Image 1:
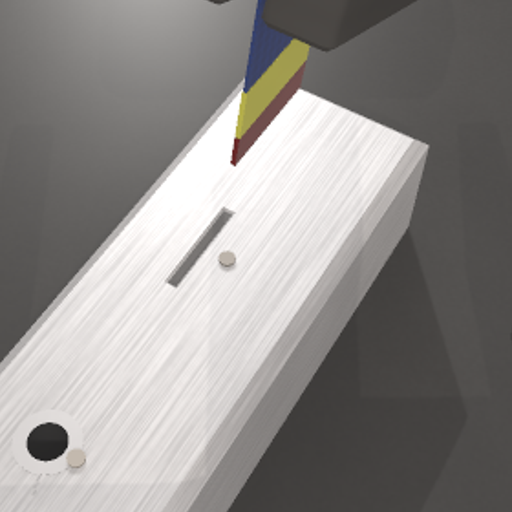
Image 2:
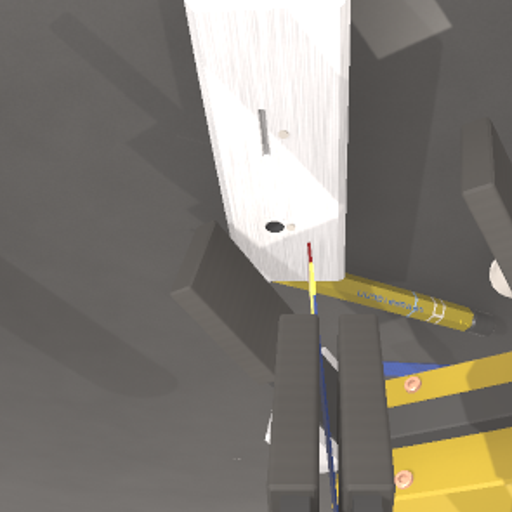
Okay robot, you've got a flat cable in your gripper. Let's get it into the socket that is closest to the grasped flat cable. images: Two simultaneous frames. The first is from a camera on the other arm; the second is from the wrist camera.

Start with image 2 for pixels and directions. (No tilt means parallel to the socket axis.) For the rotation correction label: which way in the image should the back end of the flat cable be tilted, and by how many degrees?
Left, 5°
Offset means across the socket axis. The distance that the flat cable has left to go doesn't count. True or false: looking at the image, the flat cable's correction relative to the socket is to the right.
False
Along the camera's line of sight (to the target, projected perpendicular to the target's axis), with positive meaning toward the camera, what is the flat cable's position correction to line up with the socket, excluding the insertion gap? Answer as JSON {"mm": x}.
{"mm": 1.5}
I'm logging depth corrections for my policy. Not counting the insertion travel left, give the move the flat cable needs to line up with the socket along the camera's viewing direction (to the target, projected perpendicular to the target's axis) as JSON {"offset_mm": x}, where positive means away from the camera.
{"offset_mm": -1.5}
